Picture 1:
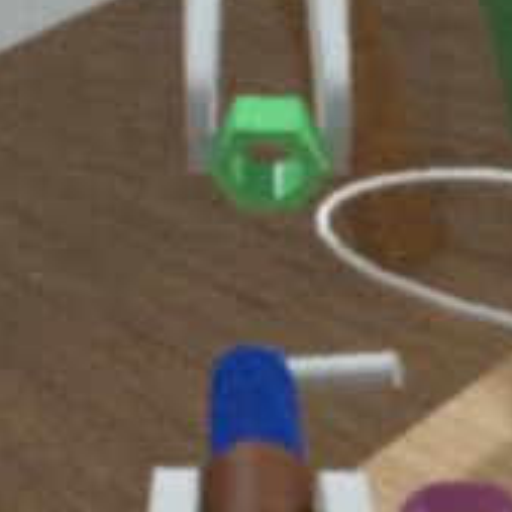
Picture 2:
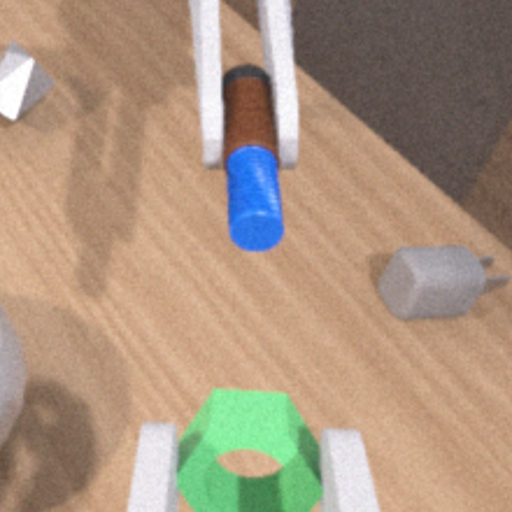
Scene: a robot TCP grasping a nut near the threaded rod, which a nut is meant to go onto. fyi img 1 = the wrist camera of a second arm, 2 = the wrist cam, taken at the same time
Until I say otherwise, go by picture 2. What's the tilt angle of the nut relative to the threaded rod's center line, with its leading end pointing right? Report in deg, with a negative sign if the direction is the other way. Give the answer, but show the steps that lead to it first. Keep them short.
Leading end at (250, 442)
10 mm back along its center line: (248, 485)
If it were straight, that would be at (252, 500)
The difference has a component of 3.9 px left
At about 6.81 px/mm, that's 3.9 / 6.81 = 0.6 mm
Its rear end leans asin(0.6 / 10) = 3° that way, so its leading end points right
=> +3
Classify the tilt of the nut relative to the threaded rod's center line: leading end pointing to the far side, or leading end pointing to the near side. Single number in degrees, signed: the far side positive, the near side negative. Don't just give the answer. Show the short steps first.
If it were straight, the nut would be seen about 55° from end-on
It's seen about 37° from end-on
Its rear end leans 55 - 37 = 18° to the near side, so its leading end points to the far side
=> +18
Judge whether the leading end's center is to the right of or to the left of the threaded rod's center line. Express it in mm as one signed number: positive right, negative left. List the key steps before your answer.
Leading end at (250, 442), threaded rod at (256, 233)
Gap along the axis ≈ 58.0 mm
Pushed straight on, it lands at (237, 203)
Its miss has a component of 16.8 px left
Scale that way ≈ 4.75 px/mm
Offset = 16.8 / 4.75 = 3.5 mm
=> -3.5
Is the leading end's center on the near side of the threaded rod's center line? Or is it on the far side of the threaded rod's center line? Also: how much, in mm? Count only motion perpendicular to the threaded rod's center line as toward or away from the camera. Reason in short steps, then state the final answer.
Picture 2: leading end at (250, 442), threaded rod at (256, 233)
Picture 1: leading end at (266, 172), threaded rod at (251, 380)
Let g be the gap along the axis, d the offset away from picture 2's camera, and s the offset to the right in picture 2
s ≈ -3.5 mm
In picture 2 it looks 32.6 mm out along the axis: 0.67 g + 0.74 d + 0.01 s = 32.6
In picture 1 it looks 37.2 mm out along the axis: 0.52 g - 0.85 d + 0.07 s = 37.2
Solving: g = 58.1 mm, d = -8.5 mm
=> near side, 8.5 mm
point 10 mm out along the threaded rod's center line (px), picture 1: (250, 344)
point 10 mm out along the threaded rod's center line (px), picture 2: (258, 266)
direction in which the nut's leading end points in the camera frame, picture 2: [0.17, -0.29, 0.94]
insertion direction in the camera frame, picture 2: [0.08, -0.57, 0.82]
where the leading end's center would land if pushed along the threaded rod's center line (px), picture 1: (280, 327)
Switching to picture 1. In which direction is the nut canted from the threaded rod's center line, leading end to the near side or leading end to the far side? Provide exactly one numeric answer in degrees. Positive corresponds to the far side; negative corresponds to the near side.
+18
